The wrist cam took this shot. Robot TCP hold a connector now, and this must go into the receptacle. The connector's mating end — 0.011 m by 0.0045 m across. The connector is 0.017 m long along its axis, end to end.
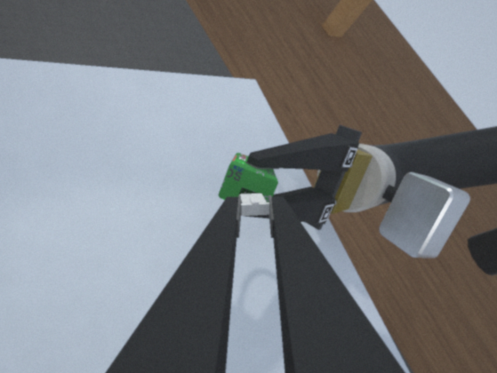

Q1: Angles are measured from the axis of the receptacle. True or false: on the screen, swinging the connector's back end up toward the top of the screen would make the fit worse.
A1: False
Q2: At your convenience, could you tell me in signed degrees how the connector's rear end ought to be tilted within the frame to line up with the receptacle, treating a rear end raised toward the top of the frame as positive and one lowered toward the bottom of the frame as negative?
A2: +3°
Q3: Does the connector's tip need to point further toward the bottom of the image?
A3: Yes
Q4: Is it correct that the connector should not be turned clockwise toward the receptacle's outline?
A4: No
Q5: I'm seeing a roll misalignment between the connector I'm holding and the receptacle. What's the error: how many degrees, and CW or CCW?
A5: 21° CCW
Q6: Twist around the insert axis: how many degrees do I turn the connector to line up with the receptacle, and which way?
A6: 21°, clockwise
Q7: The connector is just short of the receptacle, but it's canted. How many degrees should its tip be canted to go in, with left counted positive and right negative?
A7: -8°
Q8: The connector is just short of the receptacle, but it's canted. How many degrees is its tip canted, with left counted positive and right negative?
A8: +8°
